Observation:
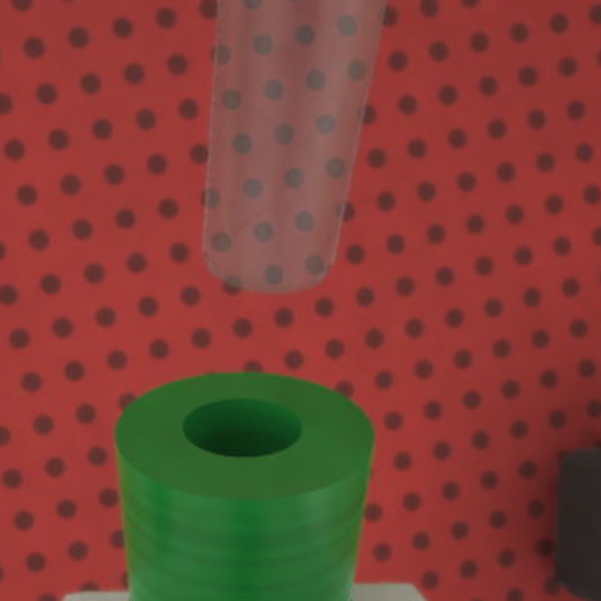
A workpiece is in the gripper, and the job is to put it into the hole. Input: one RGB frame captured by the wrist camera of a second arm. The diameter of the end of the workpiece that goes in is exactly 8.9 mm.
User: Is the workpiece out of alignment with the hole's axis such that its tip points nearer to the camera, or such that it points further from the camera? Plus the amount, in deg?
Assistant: 9° further

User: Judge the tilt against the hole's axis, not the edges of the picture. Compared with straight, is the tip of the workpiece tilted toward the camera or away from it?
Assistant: The tip is tilted 9° away from the camera.

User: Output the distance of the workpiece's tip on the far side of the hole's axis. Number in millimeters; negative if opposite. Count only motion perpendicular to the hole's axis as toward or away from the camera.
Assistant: -0.3
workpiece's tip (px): [266, 265]
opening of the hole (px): [241, 425]
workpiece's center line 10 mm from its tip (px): [287, 106]
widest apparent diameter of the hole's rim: 120 px
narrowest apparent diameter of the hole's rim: 59 px
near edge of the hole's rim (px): [240, 457]
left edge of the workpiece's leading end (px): [208, 261]

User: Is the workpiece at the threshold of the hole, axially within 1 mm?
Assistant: no
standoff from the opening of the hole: 12.9 mm
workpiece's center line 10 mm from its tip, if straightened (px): [272, 101]
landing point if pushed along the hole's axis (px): [259, 427]
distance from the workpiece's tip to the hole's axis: 1.4 mm
